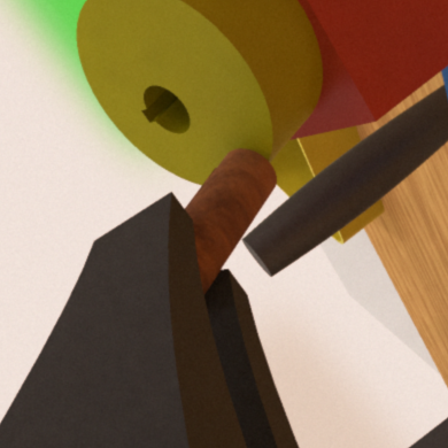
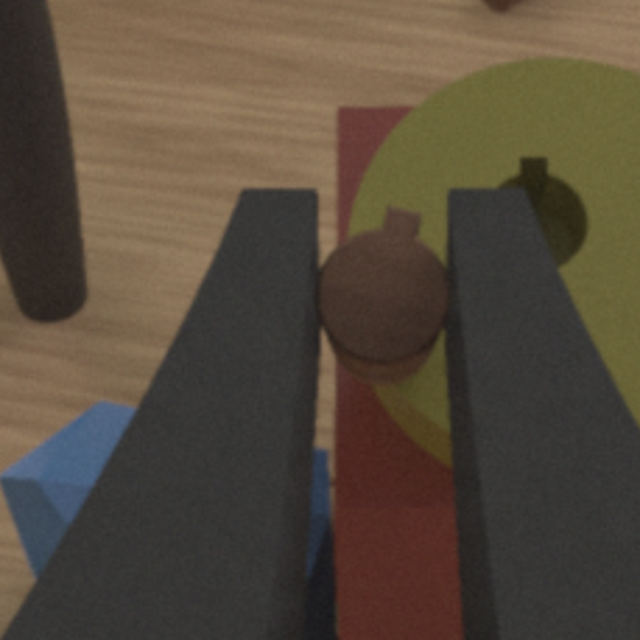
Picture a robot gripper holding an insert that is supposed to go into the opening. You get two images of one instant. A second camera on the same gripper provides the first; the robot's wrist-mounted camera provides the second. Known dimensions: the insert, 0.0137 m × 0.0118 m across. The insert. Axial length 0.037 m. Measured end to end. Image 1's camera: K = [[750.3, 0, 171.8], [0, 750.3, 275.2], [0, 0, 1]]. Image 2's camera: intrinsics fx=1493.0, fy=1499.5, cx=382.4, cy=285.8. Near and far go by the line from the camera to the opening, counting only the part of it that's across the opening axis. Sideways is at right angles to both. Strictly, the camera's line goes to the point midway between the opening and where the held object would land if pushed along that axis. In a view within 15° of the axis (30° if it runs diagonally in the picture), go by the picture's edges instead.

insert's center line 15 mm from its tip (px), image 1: (217, 218)
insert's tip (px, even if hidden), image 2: (382, 332)
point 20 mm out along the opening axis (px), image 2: (554, 157)
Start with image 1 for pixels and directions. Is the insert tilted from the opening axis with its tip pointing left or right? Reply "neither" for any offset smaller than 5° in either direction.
neither
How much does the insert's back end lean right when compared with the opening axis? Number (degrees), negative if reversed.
3
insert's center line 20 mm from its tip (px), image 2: (382, 315)
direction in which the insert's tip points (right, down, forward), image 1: [0.48, -0.68, 0.56]
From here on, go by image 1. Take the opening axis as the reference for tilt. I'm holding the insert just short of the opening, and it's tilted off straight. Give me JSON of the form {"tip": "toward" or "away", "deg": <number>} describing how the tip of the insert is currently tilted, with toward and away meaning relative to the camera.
{"tip": "away", "deg": 9}
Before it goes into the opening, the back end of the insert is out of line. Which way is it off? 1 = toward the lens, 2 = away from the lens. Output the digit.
1
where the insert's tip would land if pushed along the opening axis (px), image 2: (382, 335)
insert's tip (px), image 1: (250, 171)
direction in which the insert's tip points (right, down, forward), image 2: [0.00, 0.12, 0.99]
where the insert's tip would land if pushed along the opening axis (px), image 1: (253, 168)
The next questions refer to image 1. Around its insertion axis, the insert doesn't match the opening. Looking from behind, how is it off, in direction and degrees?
Clockwise by 14°
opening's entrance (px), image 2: (535, 221)
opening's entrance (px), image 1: (166, 110)
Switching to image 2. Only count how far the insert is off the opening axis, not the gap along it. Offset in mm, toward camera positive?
16 mm
